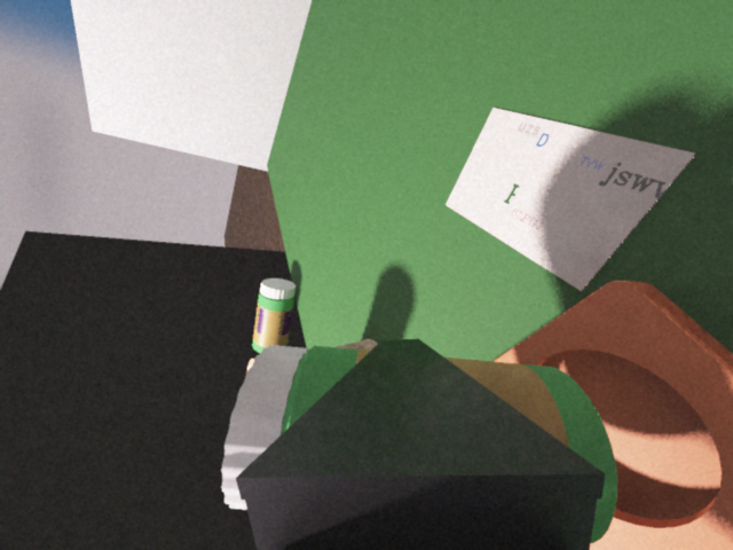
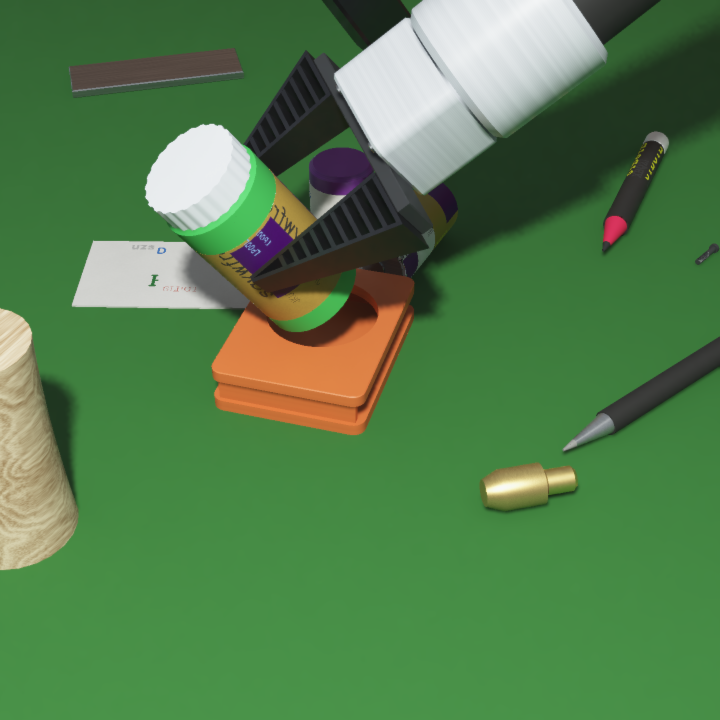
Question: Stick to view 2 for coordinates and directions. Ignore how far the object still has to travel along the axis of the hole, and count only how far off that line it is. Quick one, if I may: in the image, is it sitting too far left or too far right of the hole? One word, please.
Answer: left

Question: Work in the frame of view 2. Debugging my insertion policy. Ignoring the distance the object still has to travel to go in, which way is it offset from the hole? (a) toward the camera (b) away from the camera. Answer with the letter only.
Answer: a

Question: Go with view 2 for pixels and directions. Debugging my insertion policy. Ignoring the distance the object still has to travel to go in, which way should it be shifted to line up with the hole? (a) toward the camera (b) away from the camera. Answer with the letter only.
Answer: b

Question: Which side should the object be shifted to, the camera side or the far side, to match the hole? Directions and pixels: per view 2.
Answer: The far side, 4.2 mm.

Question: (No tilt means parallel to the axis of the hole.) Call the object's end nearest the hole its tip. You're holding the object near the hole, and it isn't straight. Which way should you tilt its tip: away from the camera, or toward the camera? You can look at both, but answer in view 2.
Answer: toward

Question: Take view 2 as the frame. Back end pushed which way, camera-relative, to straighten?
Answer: Away from the camera.

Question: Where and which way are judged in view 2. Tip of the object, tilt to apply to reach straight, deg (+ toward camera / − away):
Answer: 15°

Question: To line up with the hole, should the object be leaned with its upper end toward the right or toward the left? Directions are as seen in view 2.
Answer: Its upper end should be leaned toward the right.

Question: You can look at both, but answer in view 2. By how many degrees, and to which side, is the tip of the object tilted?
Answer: 31° to the right

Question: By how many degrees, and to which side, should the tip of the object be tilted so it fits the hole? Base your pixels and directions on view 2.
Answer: 31° to the left
